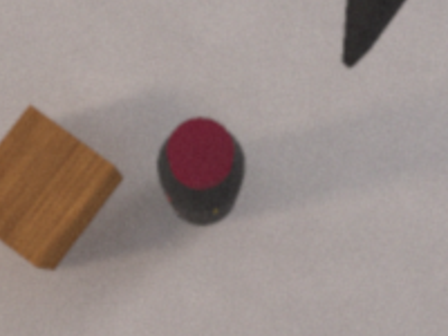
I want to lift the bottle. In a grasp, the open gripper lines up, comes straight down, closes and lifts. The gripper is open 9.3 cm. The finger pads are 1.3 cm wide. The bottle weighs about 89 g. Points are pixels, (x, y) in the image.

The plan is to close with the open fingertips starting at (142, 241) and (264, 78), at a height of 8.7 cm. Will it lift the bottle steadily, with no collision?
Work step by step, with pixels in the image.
Way in: clear.
The fingers overlap it by 2.2 cm from their tips.
Width at the pads: 2.9 cm
Once gripped, the pads press on it about 25° from head-on.
Weight: about 89 g
Center of mass: (201, 175), 0.1 cm horizontally from the middle of where it's gripped
The pads can hold that.
Answer: Yes
